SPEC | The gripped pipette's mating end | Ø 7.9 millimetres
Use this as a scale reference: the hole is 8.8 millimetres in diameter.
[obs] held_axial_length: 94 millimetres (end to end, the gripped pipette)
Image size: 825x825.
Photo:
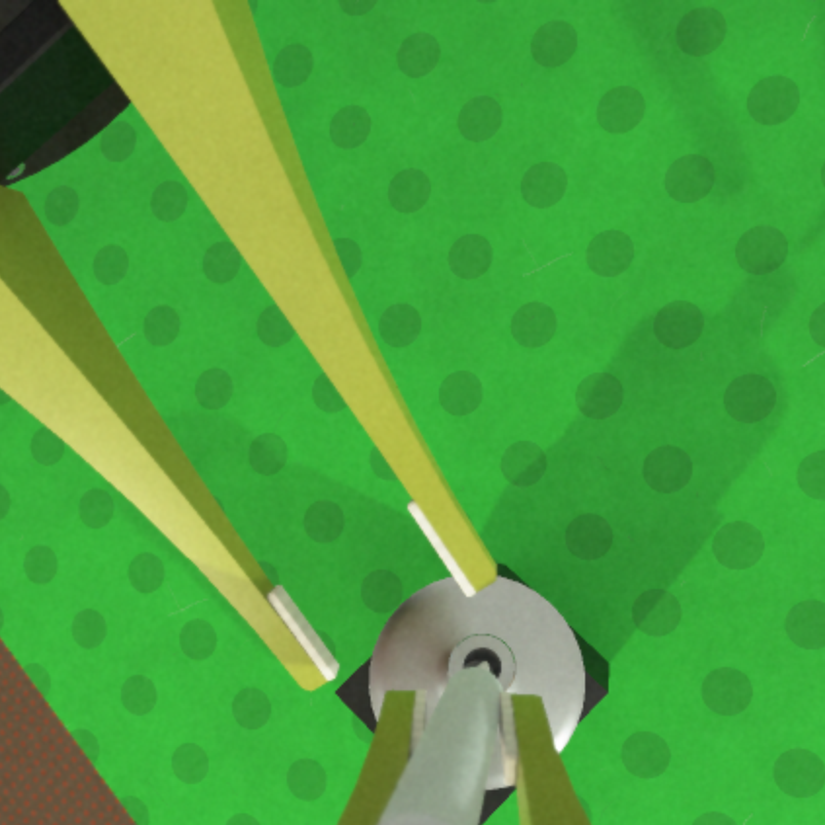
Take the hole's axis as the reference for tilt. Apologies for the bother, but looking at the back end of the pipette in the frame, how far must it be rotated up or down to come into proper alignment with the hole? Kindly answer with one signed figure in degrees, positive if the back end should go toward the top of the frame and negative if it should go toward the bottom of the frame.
+19°

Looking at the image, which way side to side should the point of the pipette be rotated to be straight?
Left
